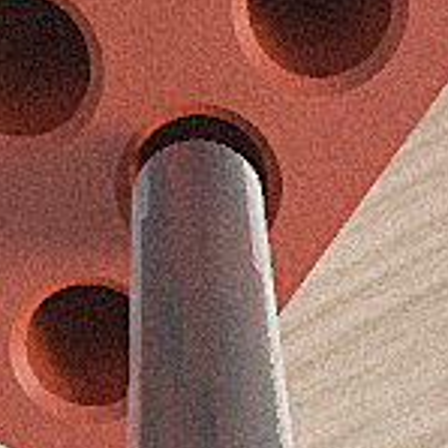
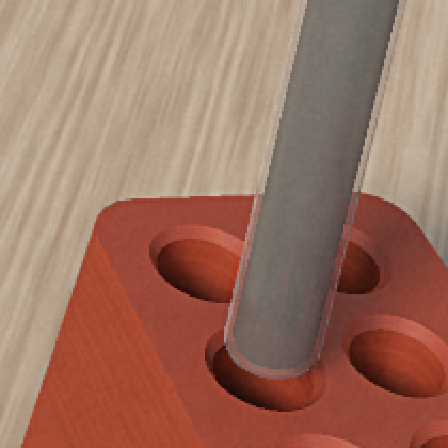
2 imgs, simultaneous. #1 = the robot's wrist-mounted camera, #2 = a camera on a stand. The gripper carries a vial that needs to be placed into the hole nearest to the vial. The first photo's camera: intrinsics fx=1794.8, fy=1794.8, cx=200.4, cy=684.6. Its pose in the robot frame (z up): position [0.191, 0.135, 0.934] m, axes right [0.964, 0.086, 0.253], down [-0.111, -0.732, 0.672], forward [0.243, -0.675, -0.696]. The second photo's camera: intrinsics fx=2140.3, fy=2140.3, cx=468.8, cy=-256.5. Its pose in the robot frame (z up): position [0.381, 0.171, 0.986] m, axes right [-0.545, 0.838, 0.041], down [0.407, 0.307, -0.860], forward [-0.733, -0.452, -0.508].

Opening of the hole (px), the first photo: (198, 188)
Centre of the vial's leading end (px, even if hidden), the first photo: (196, 199)
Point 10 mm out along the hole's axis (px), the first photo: (196, 225)
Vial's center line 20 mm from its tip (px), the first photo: (202, 301)
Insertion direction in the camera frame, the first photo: [0.02, -0.55, 0.84]
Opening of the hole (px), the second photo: (266, 366)
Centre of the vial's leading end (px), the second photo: (270, 350)
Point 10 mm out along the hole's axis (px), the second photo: (290, 301)
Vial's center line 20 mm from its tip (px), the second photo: (303, 211)
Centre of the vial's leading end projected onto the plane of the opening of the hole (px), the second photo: (265, 365)
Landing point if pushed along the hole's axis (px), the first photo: (197, 190)

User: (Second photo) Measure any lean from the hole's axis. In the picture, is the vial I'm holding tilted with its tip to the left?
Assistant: No

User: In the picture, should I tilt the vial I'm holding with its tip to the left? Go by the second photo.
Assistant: Yes

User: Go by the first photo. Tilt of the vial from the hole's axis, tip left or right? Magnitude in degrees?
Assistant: 3° left

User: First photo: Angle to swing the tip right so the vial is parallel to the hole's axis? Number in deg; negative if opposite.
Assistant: +3
